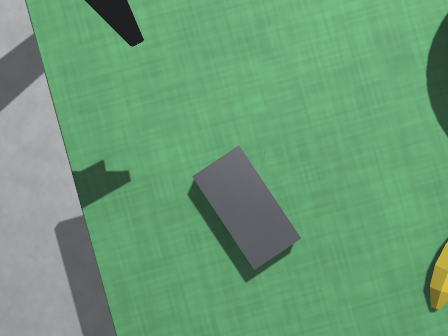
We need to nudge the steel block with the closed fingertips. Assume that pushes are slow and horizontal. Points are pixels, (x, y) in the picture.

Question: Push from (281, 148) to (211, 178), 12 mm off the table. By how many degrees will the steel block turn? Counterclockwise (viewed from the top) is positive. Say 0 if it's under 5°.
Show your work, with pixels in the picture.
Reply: In the picture, it goes mostly left.
The center of mass is at (246, 205).
The push's line passes above the center of mass.
Pushing left, above the center of mass, turns it counterclockwise.
Answer: 36
